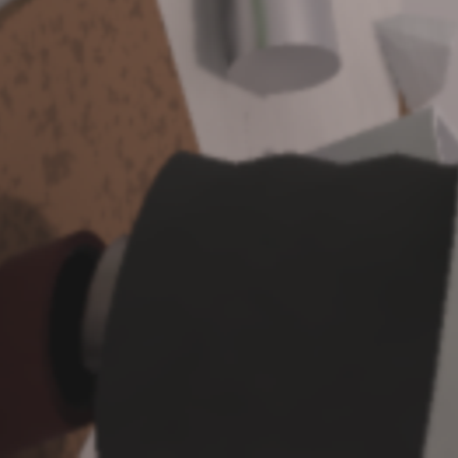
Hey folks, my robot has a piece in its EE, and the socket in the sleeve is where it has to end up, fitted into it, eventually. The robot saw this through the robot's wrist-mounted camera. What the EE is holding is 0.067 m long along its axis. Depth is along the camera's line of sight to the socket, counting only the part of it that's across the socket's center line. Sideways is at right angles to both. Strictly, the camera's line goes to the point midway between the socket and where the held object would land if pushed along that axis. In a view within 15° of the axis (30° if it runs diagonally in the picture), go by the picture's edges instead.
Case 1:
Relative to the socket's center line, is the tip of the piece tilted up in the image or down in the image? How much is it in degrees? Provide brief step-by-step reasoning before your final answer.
Tip at (105, 300)
30 mm back along its center line: (359, 303)
If it were straight, that would be at (350, 207)
The difference has a component of 95.7 px down in the image
At about 10.16 px/mm, that's 95.7 / 10.16 = 9.4 mm
Its rear end leans asin(9.4 / 30) = 18° that way, so its tip points up in the image
Final answer: Up, 18 degrees

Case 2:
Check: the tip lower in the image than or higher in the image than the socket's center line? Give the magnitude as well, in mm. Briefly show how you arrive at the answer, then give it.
Tip at (105, 300), socket at (85, 323)
Gap along the axis ≈ 2.1 mm
Pushed straight in, it lands at (87, 307)
Its miss has a component of 14.6 px up in the image
Scale that way ≈ 10.53 px/mm
Offset = 14.6 / 10.53 = 1.4 mm
Final answer: Higher, 1.4 mm

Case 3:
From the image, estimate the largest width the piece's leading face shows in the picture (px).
134 px

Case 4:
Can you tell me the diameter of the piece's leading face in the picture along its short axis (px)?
35 px
